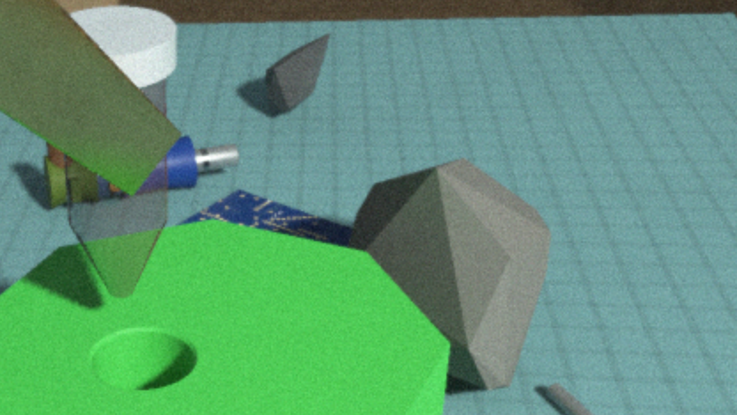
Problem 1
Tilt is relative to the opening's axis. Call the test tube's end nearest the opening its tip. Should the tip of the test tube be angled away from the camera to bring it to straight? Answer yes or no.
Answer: no

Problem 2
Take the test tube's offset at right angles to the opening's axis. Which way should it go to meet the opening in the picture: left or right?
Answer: Right

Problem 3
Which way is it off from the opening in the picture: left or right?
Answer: Left

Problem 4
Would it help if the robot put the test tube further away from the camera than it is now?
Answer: No

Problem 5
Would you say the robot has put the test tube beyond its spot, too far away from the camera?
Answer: Yes

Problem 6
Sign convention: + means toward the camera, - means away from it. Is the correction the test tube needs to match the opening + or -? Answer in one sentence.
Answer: The correction is +.
